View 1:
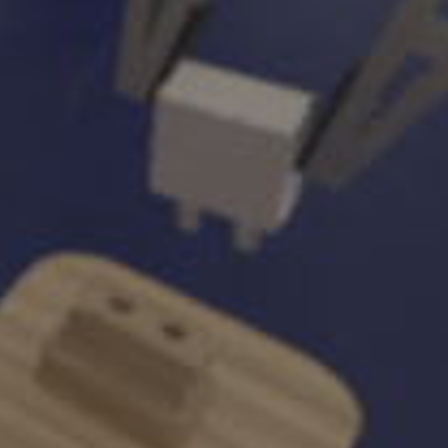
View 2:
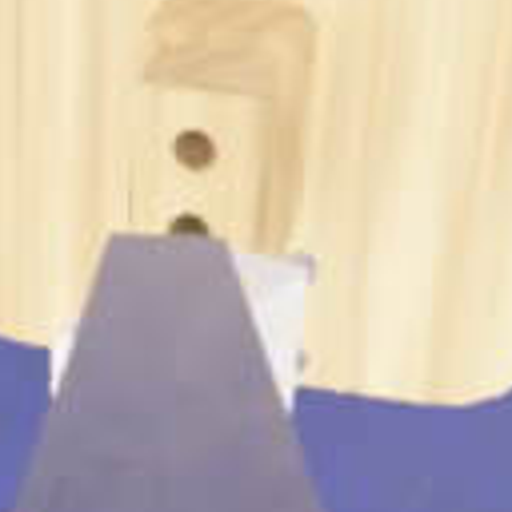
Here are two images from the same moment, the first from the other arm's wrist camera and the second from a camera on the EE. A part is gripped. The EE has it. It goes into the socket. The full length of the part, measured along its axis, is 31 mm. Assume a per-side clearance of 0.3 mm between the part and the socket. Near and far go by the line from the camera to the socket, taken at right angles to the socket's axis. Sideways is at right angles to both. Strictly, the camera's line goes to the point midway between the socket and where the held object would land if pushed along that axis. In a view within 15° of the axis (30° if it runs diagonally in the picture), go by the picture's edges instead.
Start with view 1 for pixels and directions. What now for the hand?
Swing the part's tail end 8 degrees to the right and 16 degrees further from the camera, pivoting on its tip. Move the part 4.7 mm to the left and 10.9 mm nearer to the camera. Then slide it straight in.

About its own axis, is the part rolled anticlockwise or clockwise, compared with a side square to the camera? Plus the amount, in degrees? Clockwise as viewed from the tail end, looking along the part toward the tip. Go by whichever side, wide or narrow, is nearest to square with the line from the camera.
15 degrees clockwise
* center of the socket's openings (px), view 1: [146, 316]
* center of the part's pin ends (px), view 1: [216, 232]
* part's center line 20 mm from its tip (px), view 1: [228, 145]
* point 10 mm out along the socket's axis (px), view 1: [163, 270]
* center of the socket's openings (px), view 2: [190, 194]
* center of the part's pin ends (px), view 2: [295, 313]
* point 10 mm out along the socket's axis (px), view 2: [166, 245]
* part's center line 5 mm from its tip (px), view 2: [268, 334]
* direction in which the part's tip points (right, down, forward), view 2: [0.47, -0.32, 0.82]
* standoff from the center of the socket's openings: 12.8 mm
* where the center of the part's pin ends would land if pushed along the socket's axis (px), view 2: [318, 243]
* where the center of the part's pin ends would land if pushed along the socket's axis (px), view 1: [193, 292]
